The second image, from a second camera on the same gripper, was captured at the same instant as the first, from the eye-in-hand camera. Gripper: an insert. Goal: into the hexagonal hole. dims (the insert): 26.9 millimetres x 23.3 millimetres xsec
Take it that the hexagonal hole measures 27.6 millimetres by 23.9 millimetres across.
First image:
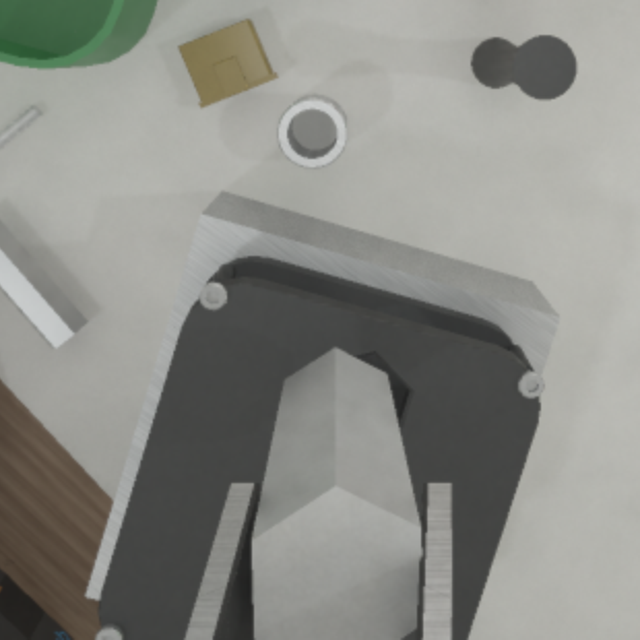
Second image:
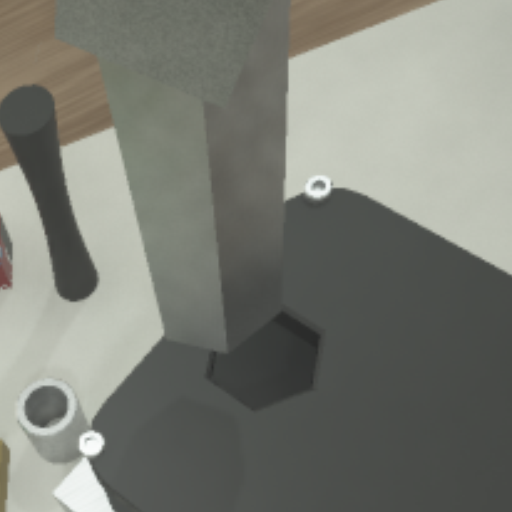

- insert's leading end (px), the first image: (337, 405)
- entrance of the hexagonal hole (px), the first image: (358, 405)
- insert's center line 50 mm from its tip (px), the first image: (337, 480)
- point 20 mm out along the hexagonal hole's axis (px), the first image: (358, 435)
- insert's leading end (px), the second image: (217, 298)
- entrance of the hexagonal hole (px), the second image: (264, 354)
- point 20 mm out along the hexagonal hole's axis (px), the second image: (271, 311)
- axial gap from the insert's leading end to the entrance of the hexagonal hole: 28 mm
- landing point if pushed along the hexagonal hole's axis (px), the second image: (215, 360)
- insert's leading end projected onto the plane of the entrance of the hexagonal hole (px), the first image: (338, 367)

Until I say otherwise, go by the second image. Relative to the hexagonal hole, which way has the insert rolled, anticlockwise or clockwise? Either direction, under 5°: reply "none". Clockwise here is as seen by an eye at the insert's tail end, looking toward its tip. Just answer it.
anticlockwise

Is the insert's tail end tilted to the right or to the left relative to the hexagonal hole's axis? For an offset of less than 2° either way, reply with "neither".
left

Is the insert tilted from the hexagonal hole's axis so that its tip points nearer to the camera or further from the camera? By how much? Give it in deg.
nearer, 2.4°

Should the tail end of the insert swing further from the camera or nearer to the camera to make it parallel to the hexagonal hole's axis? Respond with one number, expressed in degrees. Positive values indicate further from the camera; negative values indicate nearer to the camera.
-2.4

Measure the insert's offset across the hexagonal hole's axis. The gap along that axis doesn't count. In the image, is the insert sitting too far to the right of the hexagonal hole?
No

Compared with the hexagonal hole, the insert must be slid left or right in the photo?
Right

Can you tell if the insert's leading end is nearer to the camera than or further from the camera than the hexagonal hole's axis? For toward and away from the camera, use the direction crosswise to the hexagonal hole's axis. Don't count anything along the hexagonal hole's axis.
nearer
